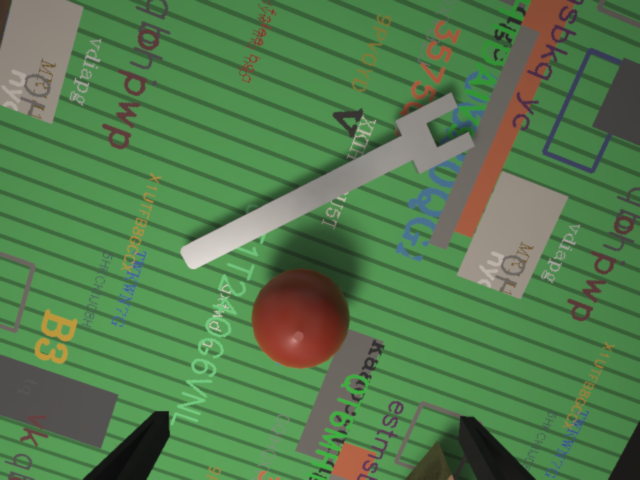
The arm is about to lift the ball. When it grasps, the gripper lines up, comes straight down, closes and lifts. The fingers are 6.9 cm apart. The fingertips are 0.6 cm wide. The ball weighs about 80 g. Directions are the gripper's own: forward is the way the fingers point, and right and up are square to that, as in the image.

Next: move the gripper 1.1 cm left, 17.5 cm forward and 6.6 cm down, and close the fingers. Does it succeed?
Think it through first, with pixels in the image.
Open fingertips: (243, 363) and (352, 365)
Their height above the table: 4.2 cm
Way in: clear.
The fingers overlap it by 1.0 cm from their tips.
They meet a corner or a slope.
That's too steep for friction to hold.
Answer: No
